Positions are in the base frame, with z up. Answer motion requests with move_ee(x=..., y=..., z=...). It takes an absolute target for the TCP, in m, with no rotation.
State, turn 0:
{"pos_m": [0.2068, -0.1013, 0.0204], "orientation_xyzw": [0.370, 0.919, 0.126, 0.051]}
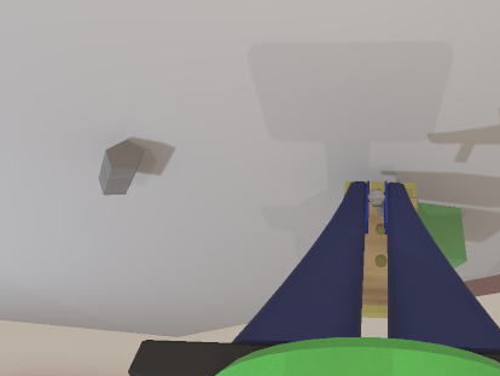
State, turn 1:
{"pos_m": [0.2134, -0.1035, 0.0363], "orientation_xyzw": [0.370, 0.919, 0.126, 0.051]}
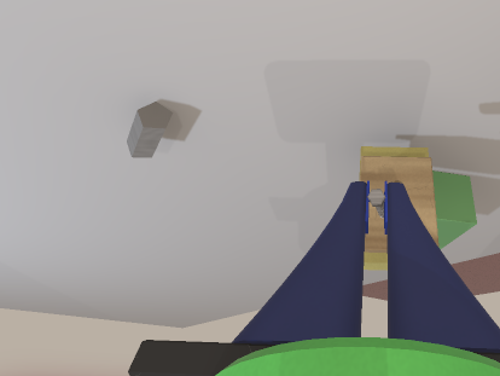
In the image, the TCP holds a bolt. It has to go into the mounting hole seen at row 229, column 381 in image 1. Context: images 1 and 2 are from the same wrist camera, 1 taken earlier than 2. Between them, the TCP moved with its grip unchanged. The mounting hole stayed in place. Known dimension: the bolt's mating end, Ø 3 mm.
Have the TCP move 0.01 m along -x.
move_ee(x=0.2034, y=-0.1035, z=0.0363)
